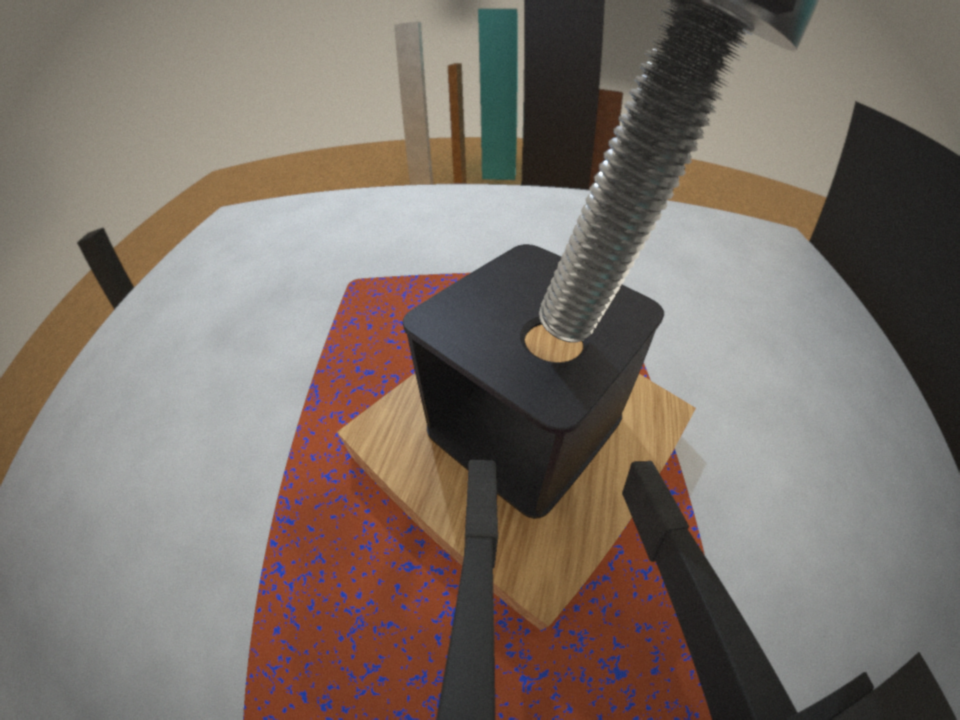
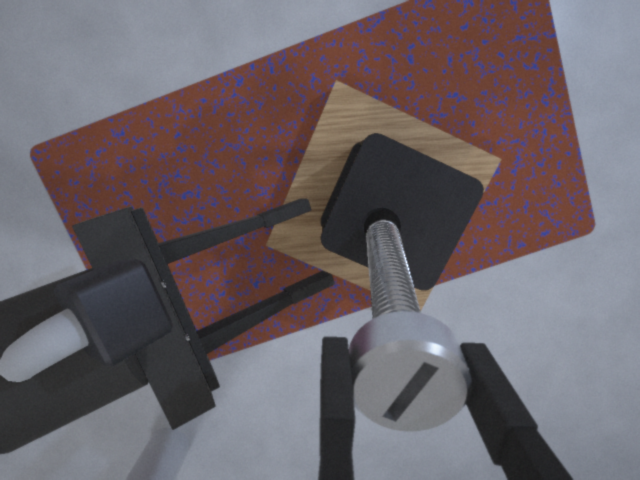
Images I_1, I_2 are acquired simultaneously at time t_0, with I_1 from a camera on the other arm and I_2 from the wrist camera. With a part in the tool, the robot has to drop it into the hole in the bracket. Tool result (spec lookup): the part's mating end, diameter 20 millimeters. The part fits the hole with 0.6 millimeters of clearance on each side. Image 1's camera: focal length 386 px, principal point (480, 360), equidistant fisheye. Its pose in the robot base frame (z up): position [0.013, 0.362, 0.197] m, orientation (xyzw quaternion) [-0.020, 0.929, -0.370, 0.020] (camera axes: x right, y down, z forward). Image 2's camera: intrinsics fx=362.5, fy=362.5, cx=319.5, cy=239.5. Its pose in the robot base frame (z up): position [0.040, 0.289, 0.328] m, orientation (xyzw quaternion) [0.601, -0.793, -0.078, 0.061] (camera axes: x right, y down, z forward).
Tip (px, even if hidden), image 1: (565, 320)
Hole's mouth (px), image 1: (554, 337)
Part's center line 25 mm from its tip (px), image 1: (592, 268)
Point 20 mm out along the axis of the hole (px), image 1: (561, 292)
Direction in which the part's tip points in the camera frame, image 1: [-0.17, 0.55, 0.82]
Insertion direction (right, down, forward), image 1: [0.02, 0.69, 0.73]
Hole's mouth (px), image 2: (380, 227)
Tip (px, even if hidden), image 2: (382, 234)
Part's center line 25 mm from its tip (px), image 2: (385, 253)
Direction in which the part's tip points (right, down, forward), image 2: [0.09, -0.42, 0.90]
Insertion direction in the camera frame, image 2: [0.00, -0.20, 0.98]
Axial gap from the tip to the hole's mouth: 0.88 cm
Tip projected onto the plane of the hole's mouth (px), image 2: (380, 231)
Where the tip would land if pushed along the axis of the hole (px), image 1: (562, 339)
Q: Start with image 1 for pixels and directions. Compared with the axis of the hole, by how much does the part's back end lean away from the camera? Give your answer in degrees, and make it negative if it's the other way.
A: -6
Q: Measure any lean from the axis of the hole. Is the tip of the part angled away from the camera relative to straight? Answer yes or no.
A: yes
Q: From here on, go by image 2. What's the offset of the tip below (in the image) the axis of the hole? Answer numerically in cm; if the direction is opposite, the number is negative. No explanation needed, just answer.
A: +0.27
